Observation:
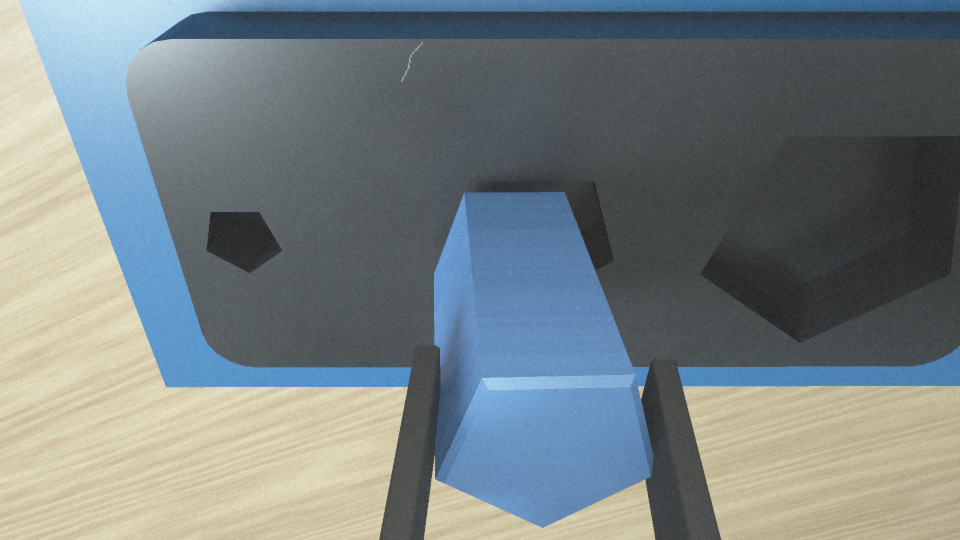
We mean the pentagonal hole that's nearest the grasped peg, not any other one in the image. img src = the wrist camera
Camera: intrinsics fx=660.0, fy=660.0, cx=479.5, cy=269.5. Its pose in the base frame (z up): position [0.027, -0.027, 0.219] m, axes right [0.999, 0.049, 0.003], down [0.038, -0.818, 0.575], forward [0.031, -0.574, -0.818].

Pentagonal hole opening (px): [540, 240]
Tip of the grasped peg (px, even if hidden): [510, 249]
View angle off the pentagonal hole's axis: 32.9°
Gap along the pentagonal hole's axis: 0.35 cm
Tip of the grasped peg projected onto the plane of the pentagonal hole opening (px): [510, 240]
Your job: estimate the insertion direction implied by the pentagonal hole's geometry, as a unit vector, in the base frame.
[0.00, 0.00, -1.00]
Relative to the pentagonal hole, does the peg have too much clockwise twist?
Yes.
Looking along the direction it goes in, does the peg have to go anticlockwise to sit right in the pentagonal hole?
Yes
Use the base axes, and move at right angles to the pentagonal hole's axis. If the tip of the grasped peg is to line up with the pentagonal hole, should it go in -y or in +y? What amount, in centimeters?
+y, 0.06 cm
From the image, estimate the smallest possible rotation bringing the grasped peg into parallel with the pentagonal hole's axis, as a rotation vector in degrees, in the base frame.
[3, -3, 0]
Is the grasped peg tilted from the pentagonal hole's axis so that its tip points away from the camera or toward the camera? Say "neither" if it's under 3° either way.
neither
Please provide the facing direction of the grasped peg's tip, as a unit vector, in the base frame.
[-0.06, -0.05, -1.00]
